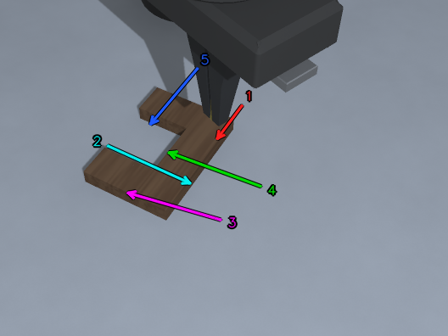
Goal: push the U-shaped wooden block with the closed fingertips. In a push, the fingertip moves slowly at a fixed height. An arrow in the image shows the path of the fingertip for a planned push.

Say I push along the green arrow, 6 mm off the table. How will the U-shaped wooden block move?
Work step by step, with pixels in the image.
The push goes from (260, 186) to (169, 152).
In the image, it goes mostly left.
The center of mass is at (167, 152).
The push's line passes through the center of mass.
Pushing left, through the center of mass, slides it with almost no turn.
Answer: It slides along with almost no turn.
